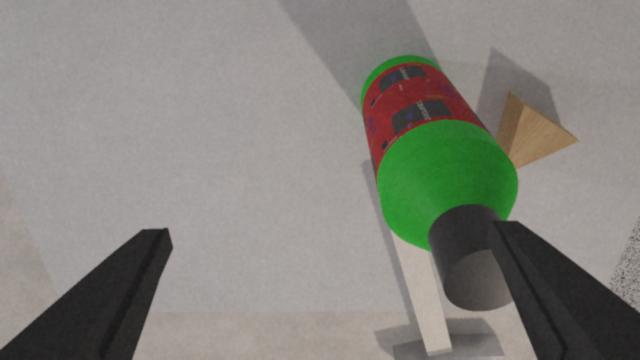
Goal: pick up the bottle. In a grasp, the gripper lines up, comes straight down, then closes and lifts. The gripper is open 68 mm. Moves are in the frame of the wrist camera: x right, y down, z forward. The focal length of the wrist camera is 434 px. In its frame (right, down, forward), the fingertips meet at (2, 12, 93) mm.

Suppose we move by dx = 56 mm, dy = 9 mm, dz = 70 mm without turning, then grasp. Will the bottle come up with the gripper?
Yes
